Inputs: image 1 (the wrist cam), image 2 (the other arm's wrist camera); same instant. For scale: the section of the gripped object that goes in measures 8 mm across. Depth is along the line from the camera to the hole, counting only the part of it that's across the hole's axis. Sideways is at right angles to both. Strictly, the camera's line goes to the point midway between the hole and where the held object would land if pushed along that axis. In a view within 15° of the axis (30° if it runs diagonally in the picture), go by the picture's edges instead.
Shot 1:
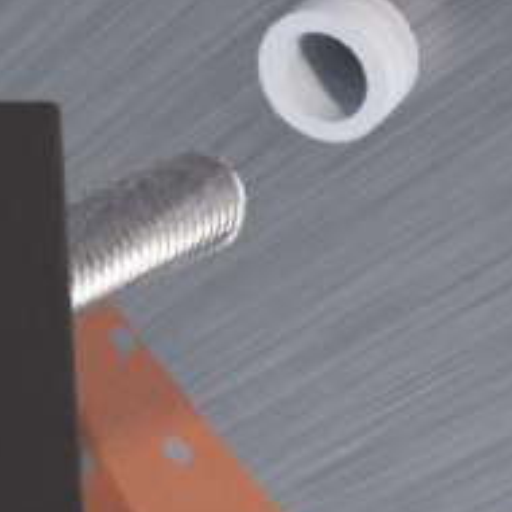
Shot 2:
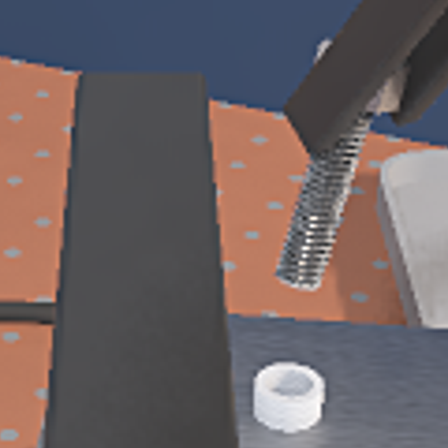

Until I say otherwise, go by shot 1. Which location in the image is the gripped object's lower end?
[201, 200]

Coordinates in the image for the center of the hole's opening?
[322, 77]

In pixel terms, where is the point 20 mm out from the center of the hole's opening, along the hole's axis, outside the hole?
[203, 185]

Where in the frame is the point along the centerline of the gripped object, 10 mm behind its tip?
[136, 227]

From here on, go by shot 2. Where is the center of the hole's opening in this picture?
[289, 383]

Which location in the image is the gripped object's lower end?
[297, 280]

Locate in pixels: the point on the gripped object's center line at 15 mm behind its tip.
[323, 195]

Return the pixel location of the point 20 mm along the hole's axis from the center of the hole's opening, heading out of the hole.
[298, 283]

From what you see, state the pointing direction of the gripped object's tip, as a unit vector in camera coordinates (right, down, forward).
[-0.24, 0.87, 0.43]

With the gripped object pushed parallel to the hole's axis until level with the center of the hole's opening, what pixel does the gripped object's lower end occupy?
[288, 385]

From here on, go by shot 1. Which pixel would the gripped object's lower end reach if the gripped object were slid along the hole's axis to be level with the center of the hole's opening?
[325, 85]

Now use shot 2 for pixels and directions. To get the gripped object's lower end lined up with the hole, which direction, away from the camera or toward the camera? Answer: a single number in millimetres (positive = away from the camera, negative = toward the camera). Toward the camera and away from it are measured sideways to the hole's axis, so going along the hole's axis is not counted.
0.7

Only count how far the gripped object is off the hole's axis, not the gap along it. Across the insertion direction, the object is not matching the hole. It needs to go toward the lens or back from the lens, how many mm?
Back from the lens, 0.7 mm.

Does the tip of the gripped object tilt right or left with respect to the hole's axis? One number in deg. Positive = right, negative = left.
-11.3

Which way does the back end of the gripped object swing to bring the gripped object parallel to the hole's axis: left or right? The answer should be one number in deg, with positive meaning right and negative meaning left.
-11.3

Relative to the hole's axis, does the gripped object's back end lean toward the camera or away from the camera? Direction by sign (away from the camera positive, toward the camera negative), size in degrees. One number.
11.9

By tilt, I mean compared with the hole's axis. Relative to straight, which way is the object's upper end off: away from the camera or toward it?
Its upper end is off away from the camera.
